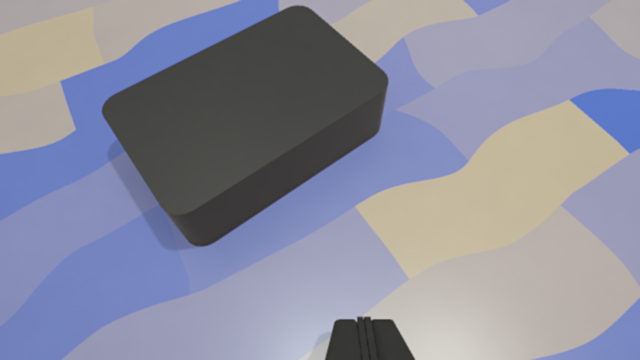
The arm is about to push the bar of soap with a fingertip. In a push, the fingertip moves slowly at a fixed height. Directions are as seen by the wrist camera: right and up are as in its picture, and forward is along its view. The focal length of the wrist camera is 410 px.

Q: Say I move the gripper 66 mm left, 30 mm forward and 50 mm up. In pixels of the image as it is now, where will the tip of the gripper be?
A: (159, 151)

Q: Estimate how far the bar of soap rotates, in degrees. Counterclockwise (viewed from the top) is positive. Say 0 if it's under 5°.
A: -39
